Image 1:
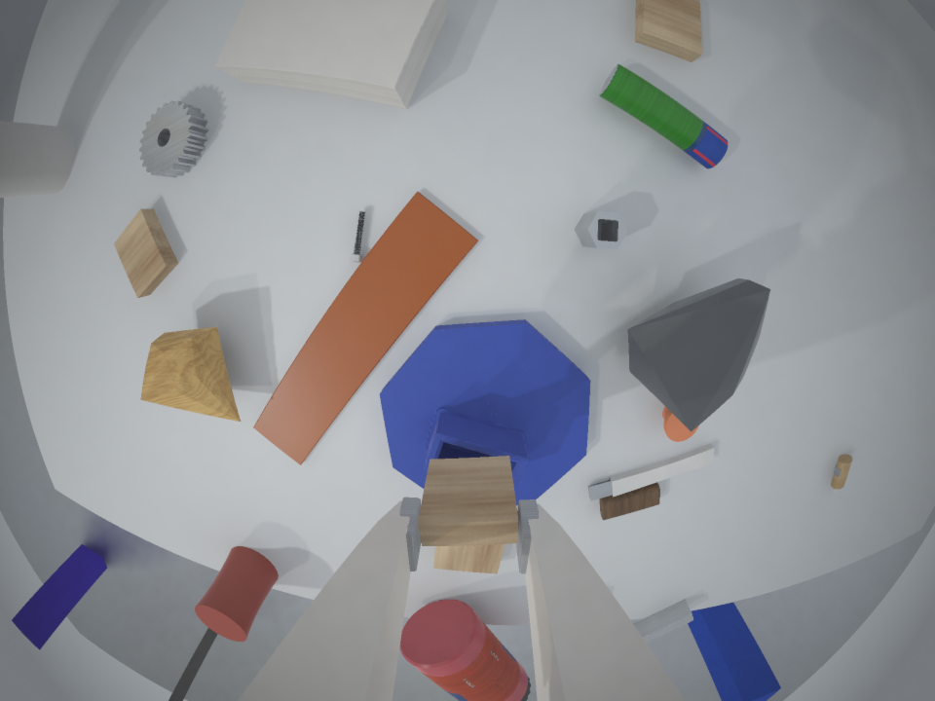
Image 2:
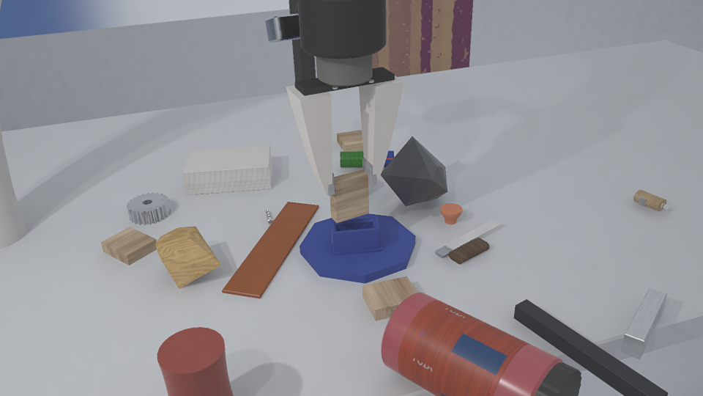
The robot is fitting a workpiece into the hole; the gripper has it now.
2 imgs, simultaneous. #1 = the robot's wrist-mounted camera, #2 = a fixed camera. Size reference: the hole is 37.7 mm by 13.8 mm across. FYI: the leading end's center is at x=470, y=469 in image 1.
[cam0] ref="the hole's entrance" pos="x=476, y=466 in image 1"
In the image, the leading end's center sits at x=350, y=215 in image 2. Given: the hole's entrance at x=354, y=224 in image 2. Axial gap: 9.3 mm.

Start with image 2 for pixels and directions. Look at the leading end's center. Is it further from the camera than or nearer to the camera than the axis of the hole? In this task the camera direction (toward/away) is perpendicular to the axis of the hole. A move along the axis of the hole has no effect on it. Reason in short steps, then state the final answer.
Image 2: leading end at x=350, y=215, hole at x=354, y=224
Image 1: leading end at x=470, y=469, hole at x=476, y=466
Let g be the gap along the axis, d the offset away from image 2's camera, and s the offset to the right in image 2
s ≈ -4.3 mm
In image 2 it looks 9.5 mm out along the axis: 0.85 g + 0.53 d = 9.5
In image 1 it looks 1.4 mm out along the axis: 0.55 g - 0.76 d + 0.34 s = 1.4
Solving: g = 9.3 mm, d = 3.0 mm
Final answer: further
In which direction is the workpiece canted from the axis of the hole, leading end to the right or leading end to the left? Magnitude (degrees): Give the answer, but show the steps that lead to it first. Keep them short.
Leading end at x=350, y=215
30 mm back along its center line: x=349, y=189
If it were straight, that would be at x=349, y=189
The difference has a component of 0.1 px to the left
At about 1.02 px/mm, that's 0.1 / 1.02 = 0.1 mm
Its tail end leans asin(0.1 / 30) = 0° that way
Final answer: 0°
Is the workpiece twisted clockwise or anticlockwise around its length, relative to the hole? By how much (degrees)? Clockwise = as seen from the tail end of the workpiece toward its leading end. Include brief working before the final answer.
Across its leading end, its midline runs from x=333, y=220 to x=366, y=210
Matched to the hole, that would run from x=332, y=216 to x=368, y=213
So it's rolled about 22° anticlockwise
Final answer: 22° anticlockwise
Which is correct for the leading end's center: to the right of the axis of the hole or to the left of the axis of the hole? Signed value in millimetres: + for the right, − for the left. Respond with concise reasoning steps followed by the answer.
Leading end at x=350, y=215, hole at x=354, y=224
Gap along the axis ≈ 9.3 mm
Pushed straight in, it lands at x=350, y=223
Its miss has a component of 4.3 px to the left
Scale that way ≈ 0.99 px/mm
Offset = 4.3 / 0.99 = 4.3 mm
Final answer: -4.3
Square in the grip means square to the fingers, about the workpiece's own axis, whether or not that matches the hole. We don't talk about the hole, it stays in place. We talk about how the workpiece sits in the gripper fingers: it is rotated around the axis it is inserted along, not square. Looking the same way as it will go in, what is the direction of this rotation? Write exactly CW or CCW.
CCW
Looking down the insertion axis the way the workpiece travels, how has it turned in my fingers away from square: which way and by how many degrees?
Counterclockwise, 5 degrees
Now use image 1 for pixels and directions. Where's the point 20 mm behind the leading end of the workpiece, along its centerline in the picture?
x=469, y=495
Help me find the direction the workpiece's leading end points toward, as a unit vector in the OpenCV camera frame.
[0.02, -0.29, 0.96]
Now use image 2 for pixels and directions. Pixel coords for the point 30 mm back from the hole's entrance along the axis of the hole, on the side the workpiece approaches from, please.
x=354, y=198
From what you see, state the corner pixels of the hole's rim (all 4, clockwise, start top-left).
x=335, y=222, x=372, y=219, x=374, y=226, x=336, y=230
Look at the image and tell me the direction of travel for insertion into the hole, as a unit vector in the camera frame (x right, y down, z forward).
[0.03, 0.87, 0.49]
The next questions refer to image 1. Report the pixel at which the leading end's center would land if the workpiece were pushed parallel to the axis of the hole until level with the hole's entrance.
x=470, y=458
